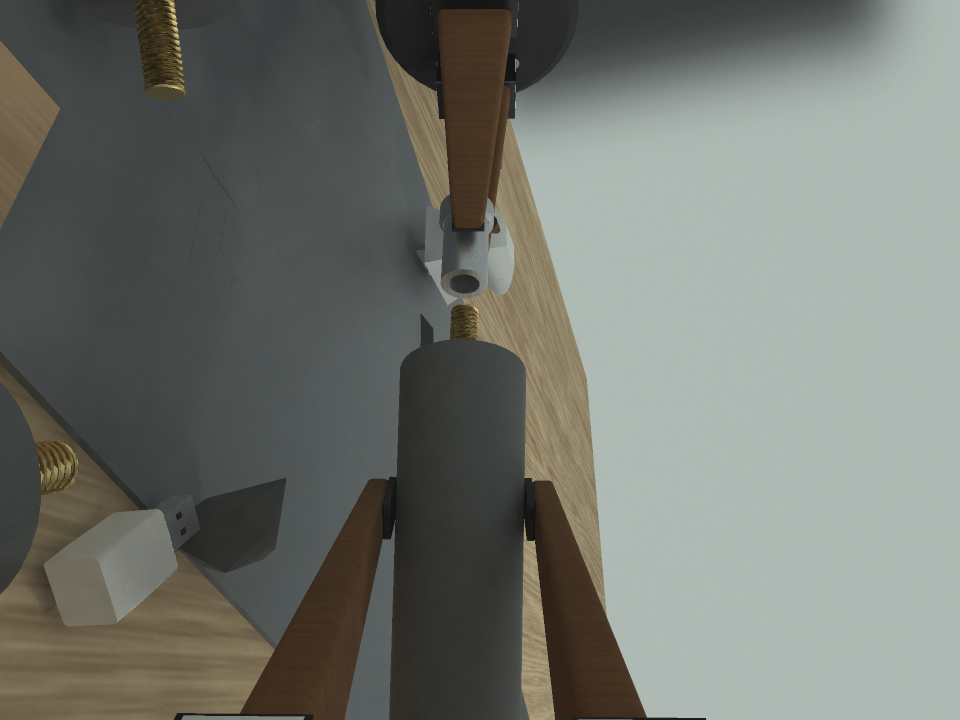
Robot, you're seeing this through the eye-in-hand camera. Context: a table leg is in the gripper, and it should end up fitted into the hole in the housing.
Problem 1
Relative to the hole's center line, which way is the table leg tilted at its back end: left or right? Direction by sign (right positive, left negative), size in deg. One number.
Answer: 1

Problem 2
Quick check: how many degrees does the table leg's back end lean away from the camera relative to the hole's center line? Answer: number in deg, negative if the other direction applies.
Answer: 0

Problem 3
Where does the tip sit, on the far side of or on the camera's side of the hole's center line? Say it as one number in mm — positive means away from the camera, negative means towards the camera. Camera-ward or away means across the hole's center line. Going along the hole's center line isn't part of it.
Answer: 5.1

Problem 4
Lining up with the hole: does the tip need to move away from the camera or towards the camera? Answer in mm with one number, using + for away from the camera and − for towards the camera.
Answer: -5.1
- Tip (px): (464, 311)
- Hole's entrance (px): (464, 284)
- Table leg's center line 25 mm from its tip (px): (462, 387)
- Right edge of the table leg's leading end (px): (478, 311)
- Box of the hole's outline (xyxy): [448, 274, 479, 293]
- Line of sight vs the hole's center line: 52°
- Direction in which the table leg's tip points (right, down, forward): [0.01, -0.85, 0.53]
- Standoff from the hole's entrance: 5.7 mm
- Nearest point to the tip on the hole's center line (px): (463, 300)
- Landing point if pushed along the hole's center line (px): (465, 295)
